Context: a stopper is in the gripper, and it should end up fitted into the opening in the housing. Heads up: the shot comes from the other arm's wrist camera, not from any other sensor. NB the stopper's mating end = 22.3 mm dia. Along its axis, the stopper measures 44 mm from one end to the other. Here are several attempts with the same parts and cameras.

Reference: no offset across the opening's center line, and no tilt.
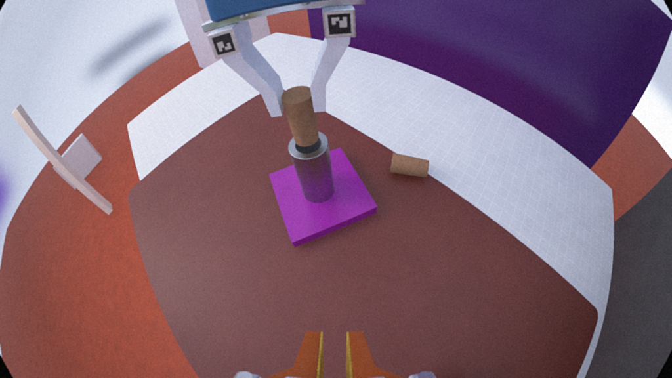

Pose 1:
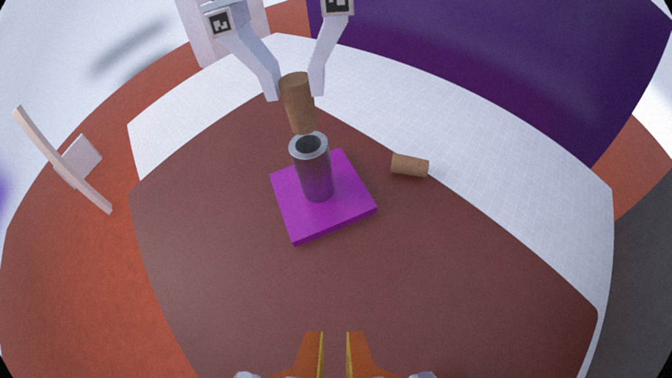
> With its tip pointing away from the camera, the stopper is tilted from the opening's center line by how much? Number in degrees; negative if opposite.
-1.9
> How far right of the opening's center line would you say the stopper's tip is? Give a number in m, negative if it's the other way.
+0.0003
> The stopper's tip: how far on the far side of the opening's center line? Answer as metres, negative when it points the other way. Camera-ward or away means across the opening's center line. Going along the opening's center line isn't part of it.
+0.0001
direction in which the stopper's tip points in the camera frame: [0.08, 0.61, 0.79]

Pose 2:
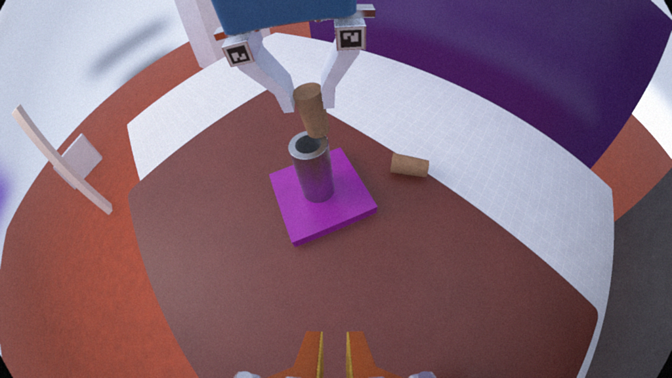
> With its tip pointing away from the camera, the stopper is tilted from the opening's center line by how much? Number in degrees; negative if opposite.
+1.5
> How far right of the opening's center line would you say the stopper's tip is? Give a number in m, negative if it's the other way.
+0.0114
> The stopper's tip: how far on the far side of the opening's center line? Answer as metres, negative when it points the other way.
+0.0138
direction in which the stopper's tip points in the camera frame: [0.16, 0.54, 0.83]

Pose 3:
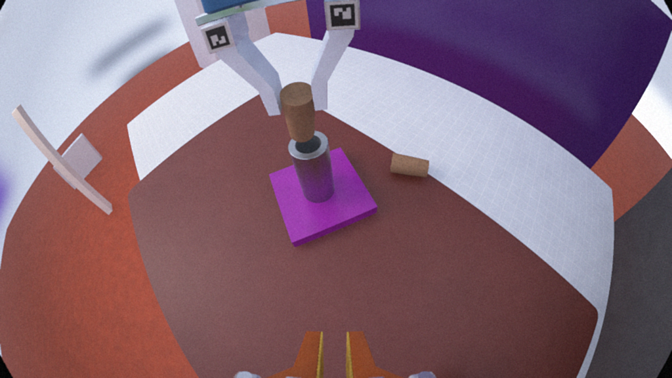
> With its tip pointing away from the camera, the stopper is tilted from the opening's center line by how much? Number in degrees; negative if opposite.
+12.3
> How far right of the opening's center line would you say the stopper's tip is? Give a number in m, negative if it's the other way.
-0.0026
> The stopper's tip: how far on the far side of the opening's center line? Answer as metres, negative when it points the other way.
-0.0002
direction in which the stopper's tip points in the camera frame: [-0.04, 0.41, 0.91]

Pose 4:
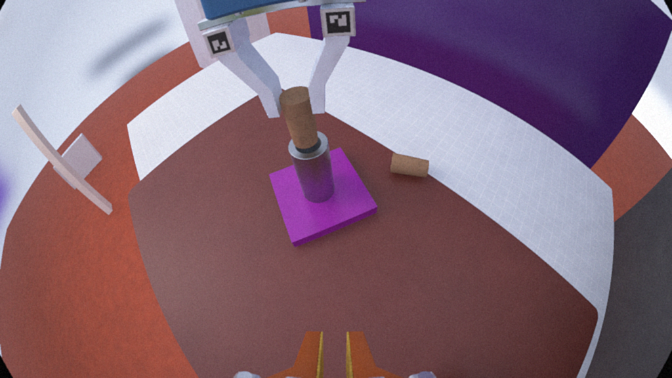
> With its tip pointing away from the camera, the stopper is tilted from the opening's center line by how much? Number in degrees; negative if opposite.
0.0
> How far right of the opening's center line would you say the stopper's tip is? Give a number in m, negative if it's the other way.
-0.0012
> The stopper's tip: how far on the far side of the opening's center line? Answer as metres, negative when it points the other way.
-0.0048
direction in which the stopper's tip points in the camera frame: [0.08, 0.58, 0.81]

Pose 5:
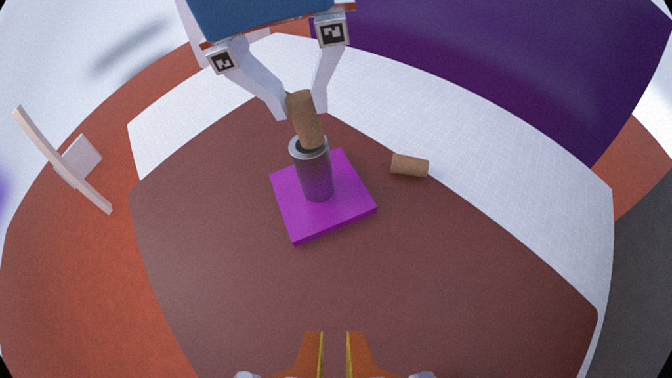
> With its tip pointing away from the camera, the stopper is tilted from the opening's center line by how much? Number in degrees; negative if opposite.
-10.0
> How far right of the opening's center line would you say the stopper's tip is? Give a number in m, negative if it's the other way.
+0.0045
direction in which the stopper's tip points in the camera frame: [0.18, 0.69, 0.70]

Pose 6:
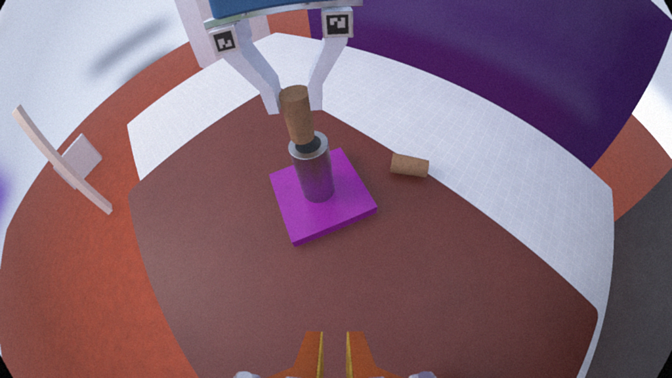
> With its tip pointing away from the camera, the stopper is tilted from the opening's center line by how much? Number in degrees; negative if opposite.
-0.3
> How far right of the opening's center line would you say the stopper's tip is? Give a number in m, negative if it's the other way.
-0.0030
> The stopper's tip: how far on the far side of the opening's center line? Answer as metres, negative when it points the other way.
+0.0038
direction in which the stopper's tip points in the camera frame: [0.05, 0.59, 0.81]

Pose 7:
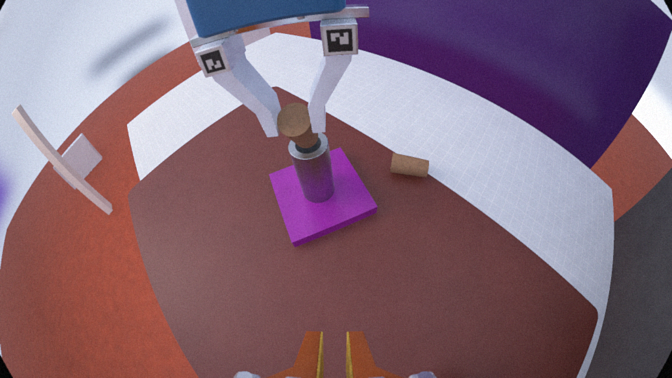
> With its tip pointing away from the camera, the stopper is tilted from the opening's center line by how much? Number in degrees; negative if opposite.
+31.2
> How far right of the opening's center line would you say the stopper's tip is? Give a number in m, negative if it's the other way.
-0.0001
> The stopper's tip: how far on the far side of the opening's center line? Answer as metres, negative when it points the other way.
0.0000
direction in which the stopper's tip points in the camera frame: [0.07, 0.06, 1.00]
